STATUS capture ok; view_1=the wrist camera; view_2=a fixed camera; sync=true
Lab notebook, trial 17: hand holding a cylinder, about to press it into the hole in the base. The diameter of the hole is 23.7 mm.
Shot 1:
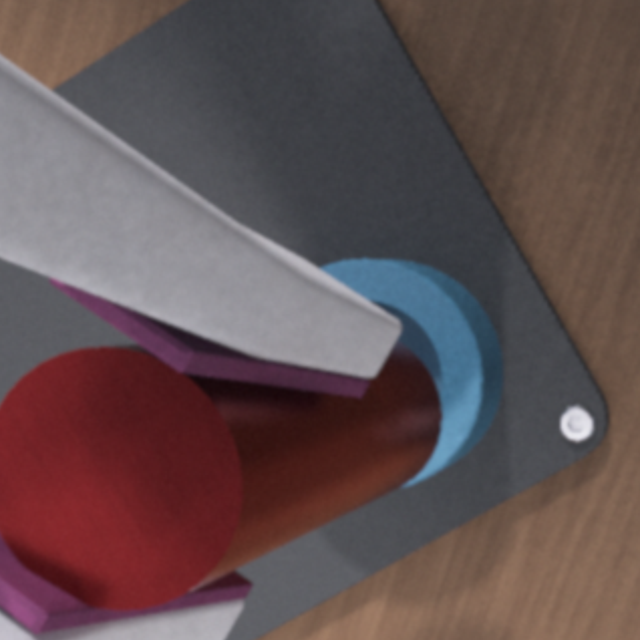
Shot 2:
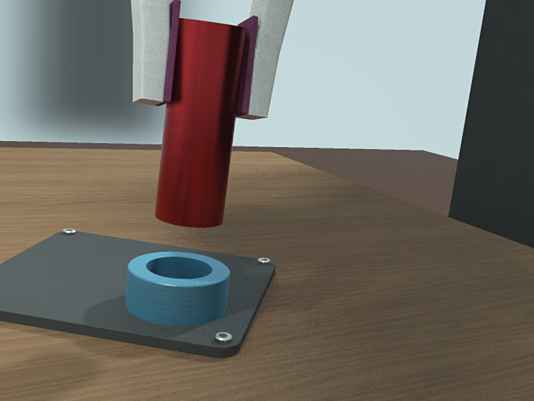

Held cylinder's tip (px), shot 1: [360, 413]
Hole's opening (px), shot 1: [367, 377]
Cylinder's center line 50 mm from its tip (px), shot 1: [192, 459]
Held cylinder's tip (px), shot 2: [188, 218]
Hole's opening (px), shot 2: [179, 267]
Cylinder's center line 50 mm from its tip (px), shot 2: [205, 70]
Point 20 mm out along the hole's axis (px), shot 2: [183, 213]
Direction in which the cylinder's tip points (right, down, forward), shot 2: [-0.13, 0.97, 0.21]
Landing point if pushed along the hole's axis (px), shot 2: [184, 273]
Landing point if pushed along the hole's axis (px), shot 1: [405, 399]

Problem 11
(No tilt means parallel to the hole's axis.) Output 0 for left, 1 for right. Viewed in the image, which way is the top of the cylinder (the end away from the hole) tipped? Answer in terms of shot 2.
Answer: 1

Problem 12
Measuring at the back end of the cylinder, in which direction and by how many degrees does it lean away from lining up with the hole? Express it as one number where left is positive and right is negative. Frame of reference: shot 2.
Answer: -2°

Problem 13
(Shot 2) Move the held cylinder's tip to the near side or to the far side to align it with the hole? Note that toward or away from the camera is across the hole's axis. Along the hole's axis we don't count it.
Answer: Far side

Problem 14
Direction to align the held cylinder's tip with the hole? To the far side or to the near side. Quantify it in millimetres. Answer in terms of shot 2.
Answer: Far side, 6.5 mm

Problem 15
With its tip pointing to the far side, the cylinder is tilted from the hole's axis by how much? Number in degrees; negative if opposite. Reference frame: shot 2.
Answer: 0

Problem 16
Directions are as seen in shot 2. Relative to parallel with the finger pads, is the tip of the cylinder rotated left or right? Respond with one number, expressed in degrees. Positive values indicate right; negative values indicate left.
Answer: 3

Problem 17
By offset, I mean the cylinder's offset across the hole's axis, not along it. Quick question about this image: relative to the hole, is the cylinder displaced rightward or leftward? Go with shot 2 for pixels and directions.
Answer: It's displaced rightward.

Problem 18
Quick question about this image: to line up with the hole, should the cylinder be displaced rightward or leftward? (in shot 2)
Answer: It should be displaced leftward.

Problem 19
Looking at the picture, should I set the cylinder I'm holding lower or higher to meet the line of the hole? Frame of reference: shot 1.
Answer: higher

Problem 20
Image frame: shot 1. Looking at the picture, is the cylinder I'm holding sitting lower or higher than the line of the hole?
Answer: lower
